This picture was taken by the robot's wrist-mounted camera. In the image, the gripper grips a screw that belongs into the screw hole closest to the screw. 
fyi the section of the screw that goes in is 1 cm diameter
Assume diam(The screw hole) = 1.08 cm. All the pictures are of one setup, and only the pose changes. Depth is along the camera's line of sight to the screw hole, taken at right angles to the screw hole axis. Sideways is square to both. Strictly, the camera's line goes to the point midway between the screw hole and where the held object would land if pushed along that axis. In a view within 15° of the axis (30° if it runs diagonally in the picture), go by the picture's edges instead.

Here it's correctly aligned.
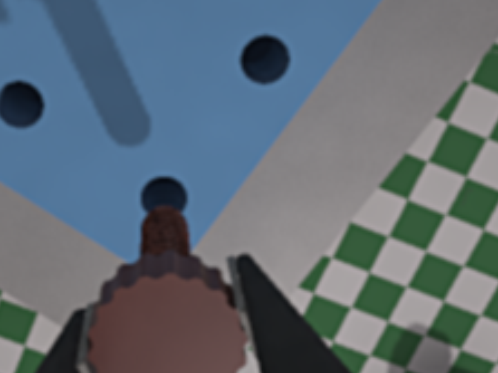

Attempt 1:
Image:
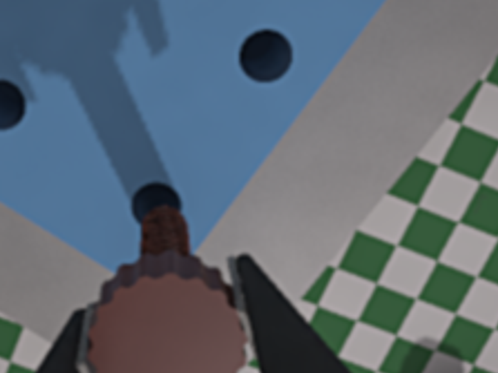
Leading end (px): (164, 227)

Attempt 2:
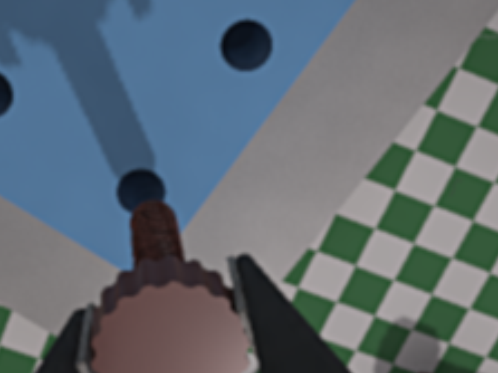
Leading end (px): (153, 221)

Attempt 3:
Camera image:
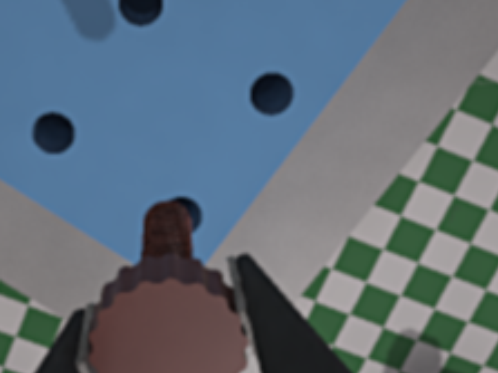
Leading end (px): (166, 221)

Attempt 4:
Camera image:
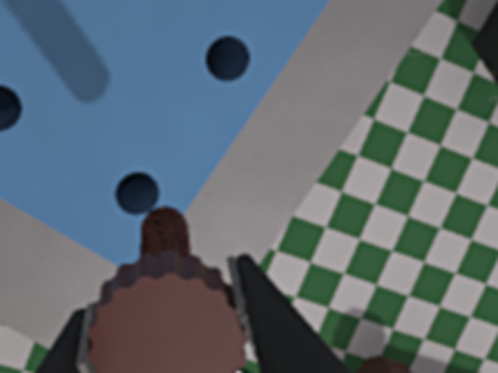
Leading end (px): (164, 227)

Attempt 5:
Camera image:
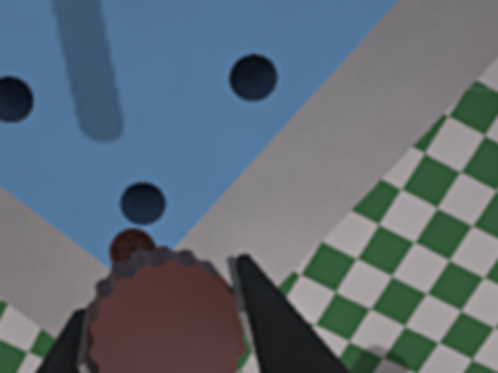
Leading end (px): (132, 250)

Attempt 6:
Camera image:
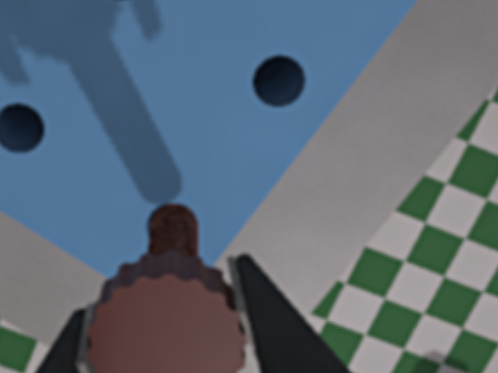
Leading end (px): (174, 224)

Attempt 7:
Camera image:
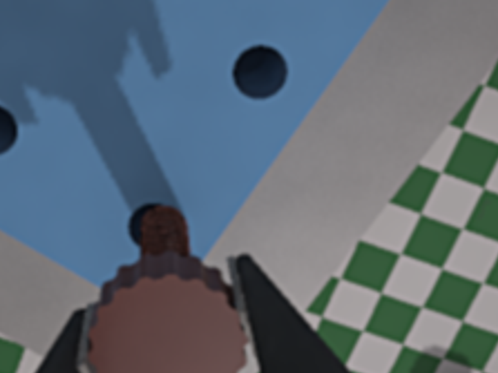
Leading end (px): (164, 226)
